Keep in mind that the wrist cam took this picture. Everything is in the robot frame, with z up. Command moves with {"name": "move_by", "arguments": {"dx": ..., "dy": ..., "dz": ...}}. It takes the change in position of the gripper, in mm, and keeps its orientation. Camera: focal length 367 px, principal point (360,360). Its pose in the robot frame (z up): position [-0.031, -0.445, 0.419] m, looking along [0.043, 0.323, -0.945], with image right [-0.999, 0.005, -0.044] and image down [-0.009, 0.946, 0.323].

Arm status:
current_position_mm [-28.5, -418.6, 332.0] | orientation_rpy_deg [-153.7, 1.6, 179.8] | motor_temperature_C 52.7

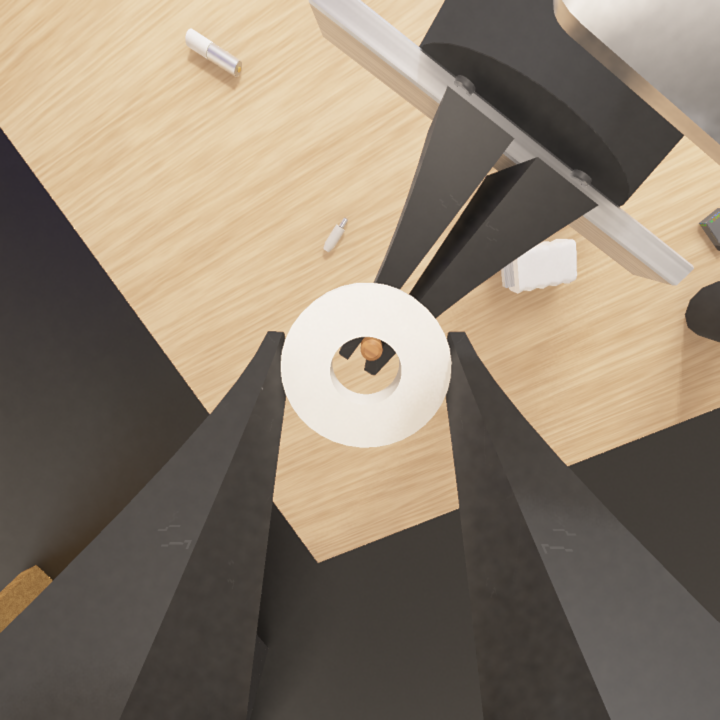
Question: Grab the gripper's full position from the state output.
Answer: [-28.5, -418.6, 332.0]
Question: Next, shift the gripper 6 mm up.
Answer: {"name": "move_by", "arguments": {"dx": 0.0, "dy": 0.0, "dz": 6.0}}
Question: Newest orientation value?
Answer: [-153.7, 1.6, 179.8]
